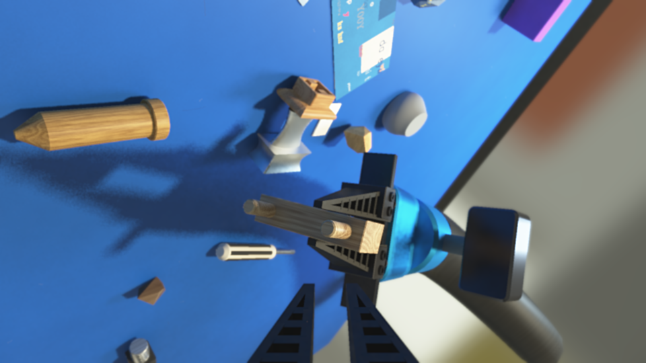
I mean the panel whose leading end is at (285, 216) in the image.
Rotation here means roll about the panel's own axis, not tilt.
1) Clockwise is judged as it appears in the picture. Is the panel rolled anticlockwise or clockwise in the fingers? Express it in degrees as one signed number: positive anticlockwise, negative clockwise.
-5
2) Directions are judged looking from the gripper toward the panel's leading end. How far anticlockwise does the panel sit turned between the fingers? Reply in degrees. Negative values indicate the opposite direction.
5
